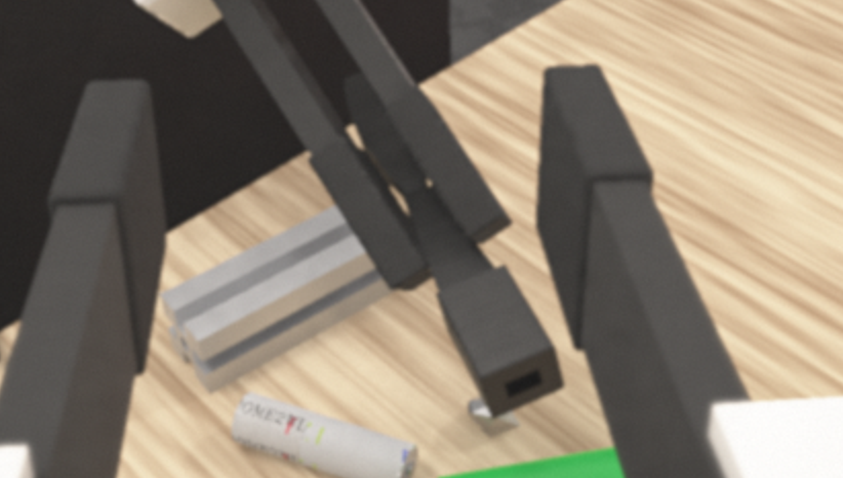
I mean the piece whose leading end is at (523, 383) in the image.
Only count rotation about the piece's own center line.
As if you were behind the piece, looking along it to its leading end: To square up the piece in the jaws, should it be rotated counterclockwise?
no
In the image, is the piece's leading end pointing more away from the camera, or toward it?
toward
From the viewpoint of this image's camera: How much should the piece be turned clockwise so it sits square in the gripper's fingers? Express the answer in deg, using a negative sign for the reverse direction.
-15
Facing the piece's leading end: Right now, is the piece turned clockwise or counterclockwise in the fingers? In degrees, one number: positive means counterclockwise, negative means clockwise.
-15
